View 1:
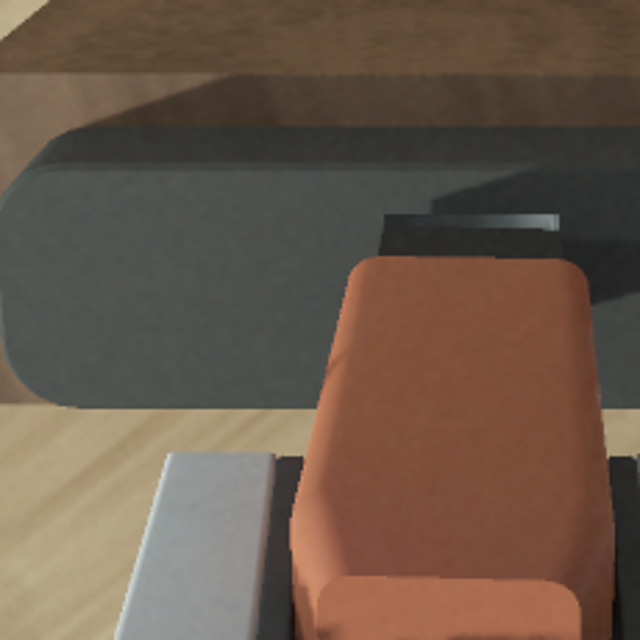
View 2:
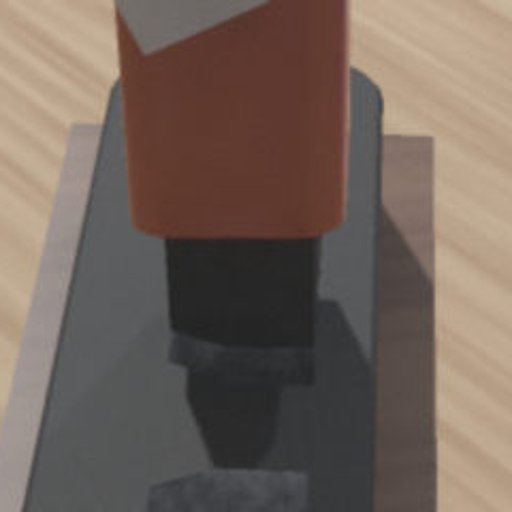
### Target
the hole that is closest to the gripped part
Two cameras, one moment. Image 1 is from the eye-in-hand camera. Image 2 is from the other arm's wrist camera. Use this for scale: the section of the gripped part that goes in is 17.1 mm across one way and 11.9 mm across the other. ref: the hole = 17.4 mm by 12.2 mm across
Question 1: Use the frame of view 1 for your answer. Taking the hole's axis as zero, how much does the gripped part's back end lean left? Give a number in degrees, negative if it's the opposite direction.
+2.3
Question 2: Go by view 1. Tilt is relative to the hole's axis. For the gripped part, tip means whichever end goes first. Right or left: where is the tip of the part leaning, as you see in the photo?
right
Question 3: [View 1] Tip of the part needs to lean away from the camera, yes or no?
Yes
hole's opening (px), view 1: (471, 270)
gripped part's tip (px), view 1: (471, 282)
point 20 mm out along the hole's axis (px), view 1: (473, 368)
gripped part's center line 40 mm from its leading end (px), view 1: (455, 551)
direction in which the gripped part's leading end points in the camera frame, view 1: [0.04, -0.28, 0.96]
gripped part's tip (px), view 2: (247, 293)
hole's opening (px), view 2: (245, 322)
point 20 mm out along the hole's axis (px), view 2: (250, 100)
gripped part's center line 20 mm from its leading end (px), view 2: (239, 60)
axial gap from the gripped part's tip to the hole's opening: 2.9 mm
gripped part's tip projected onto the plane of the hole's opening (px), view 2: (246, 322)
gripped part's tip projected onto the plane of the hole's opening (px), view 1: (471, 269)
